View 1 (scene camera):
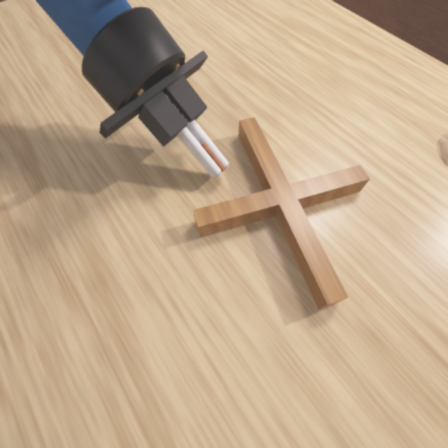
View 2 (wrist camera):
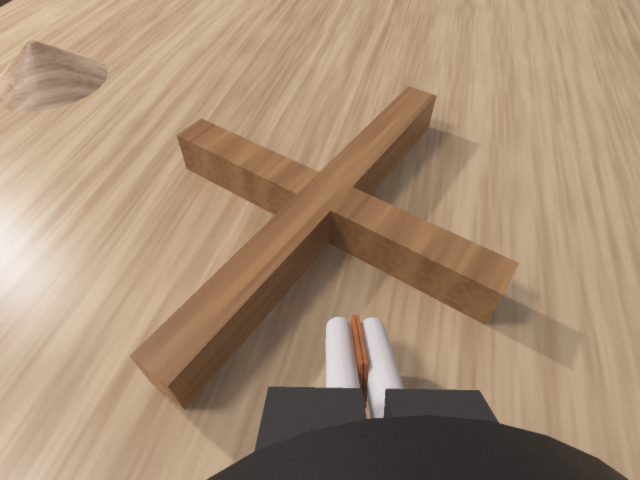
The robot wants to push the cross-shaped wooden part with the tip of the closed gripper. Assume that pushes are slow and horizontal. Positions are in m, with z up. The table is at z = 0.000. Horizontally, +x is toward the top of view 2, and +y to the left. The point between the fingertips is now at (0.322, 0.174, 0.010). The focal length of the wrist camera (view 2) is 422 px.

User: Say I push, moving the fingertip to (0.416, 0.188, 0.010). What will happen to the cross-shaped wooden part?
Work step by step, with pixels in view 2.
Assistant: The push goes from (354, 333) to (310, 136).
In view 2, it goes mostly up.
The center of mass is at (324, 207).
The push's line passes through the center of mass.
Pushing up, through the center of mass, slides it with almost no turn.
Answer: It slides along with almost no turn.
